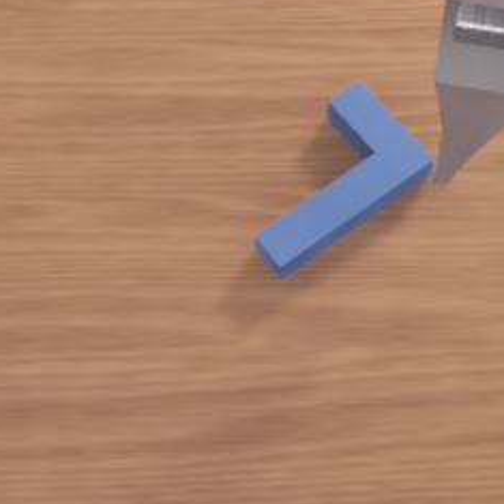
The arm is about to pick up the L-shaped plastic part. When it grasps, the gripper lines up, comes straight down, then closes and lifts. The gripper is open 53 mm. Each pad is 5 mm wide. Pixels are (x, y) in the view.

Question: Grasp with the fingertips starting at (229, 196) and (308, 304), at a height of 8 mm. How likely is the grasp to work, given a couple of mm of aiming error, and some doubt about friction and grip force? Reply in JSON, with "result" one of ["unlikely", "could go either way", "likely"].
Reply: {"result": "likely"}
